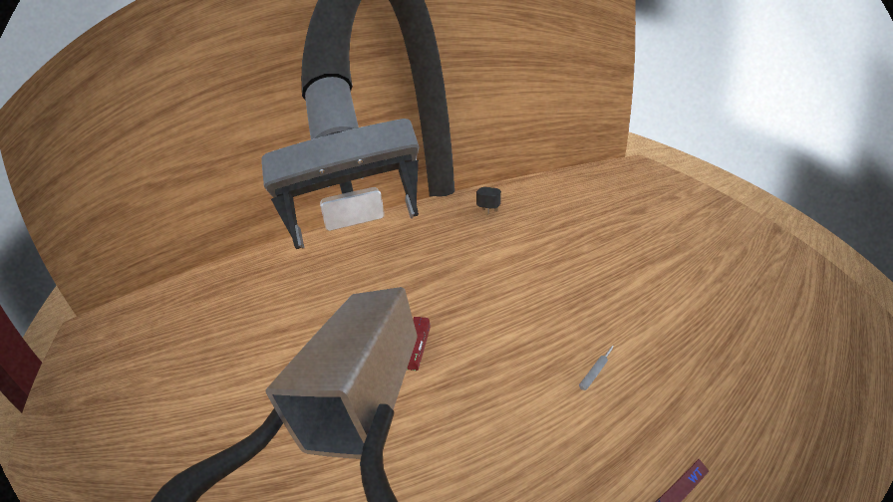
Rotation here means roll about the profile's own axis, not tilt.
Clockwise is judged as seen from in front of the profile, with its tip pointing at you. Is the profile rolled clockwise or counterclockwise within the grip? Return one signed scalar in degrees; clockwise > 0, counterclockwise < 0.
7
